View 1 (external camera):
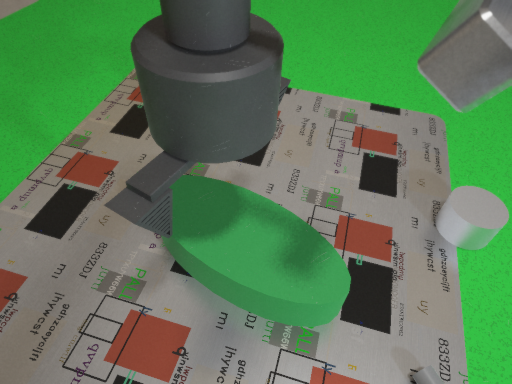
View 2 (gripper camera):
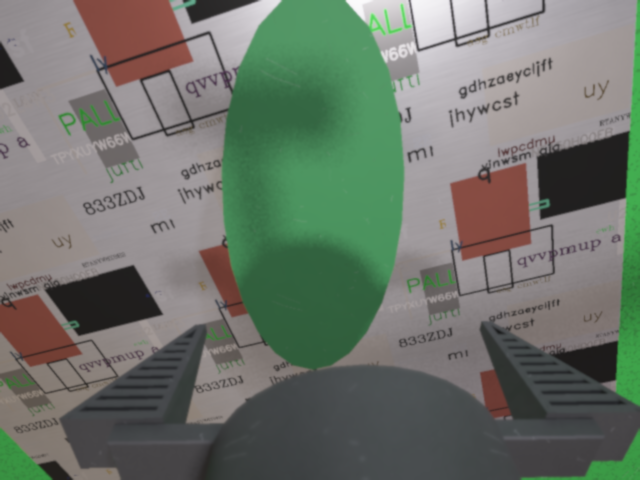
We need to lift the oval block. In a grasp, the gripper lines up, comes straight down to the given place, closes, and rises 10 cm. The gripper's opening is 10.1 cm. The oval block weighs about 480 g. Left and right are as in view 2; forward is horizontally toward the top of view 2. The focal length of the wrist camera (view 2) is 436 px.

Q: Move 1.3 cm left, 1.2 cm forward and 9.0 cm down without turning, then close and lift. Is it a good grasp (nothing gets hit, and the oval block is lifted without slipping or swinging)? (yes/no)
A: yes

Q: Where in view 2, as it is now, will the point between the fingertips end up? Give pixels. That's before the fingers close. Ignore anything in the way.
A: (310, 198)
